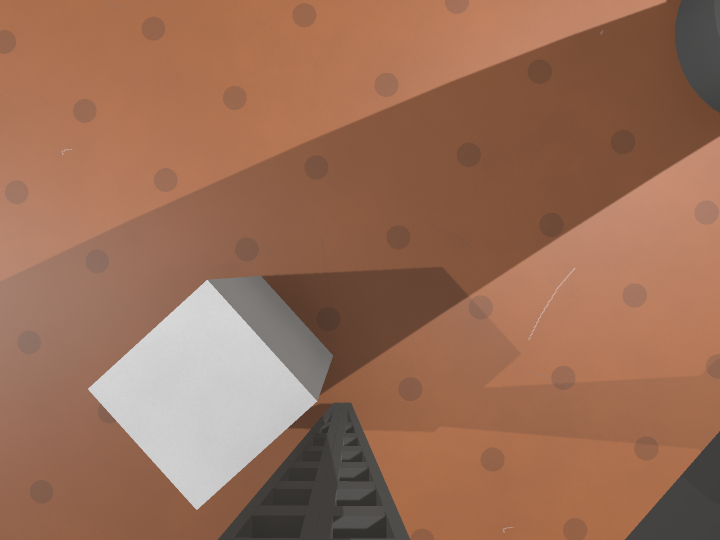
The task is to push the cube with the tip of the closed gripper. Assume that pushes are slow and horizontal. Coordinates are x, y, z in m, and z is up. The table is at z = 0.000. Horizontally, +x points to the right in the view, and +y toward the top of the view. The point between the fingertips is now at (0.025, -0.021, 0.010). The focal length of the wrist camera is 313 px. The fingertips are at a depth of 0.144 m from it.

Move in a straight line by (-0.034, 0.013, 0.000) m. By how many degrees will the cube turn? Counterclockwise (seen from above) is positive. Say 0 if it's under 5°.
-12
